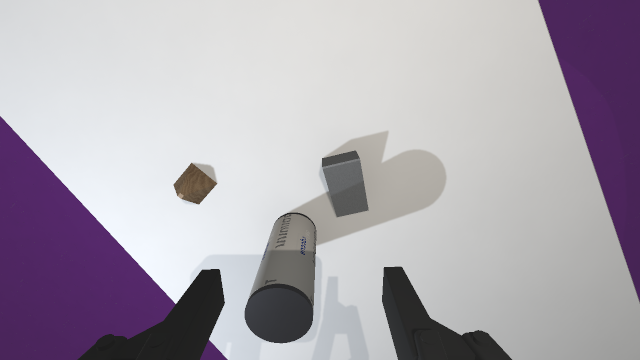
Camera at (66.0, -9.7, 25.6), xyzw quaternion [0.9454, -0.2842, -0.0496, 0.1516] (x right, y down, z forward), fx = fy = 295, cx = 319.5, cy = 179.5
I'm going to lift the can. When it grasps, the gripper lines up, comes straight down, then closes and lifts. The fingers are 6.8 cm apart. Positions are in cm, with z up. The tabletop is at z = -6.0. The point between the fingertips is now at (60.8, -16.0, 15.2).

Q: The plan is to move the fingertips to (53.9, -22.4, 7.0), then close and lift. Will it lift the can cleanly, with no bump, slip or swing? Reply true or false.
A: true
